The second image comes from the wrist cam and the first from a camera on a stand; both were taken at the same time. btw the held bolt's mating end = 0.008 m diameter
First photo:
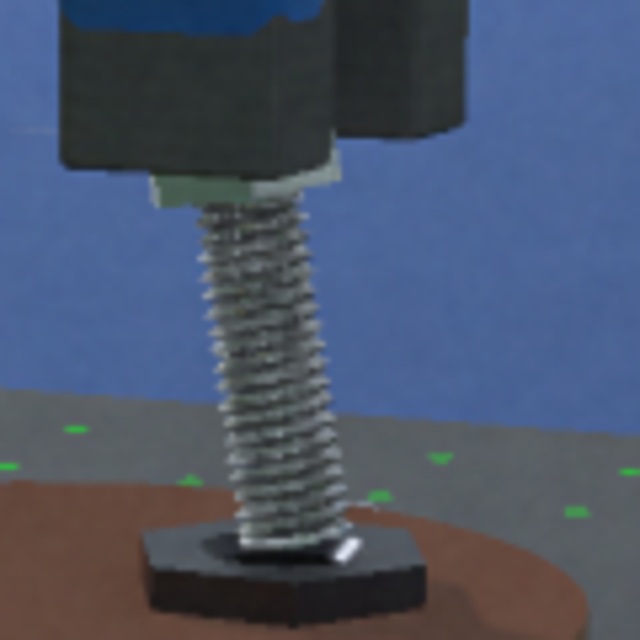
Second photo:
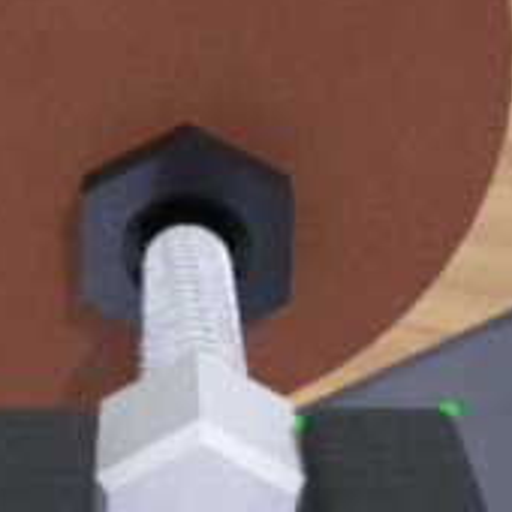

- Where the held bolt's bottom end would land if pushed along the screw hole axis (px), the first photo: [295, 549]
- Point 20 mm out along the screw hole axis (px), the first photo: [286, 263]
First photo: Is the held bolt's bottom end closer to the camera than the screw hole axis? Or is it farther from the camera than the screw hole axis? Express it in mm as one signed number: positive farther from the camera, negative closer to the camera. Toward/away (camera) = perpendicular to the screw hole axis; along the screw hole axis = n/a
0
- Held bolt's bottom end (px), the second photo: [186, 266]
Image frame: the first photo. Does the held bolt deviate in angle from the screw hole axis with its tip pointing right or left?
Right
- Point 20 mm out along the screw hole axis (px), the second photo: [194, 434]
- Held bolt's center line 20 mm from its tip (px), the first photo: [255, 254]
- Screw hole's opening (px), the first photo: [281, 547]
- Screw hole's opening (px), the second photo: [186, 250]
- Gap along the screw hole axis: 1 mm
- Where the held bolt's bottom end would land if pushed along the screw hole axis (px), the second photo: [186, 260]
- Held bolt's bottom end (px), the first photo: [296, 538]
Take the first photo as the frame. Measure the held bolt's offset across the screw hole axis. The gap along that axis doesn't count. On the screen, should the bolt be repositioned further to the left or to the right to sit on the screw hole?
It should be repositioned further to the left.
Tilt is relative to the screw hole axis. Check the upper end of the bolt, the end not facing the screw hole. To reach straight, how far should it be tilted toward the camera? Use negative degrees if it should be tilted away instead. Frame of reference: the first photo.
4°
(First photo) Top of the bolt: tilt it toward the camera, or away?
Toward
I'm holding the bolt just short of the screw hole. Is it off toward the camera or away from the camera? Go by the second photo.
It's off away from the camera.
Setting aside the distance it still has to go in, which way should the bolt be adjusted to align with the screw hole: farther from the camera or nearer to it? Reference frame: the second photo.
Nearer
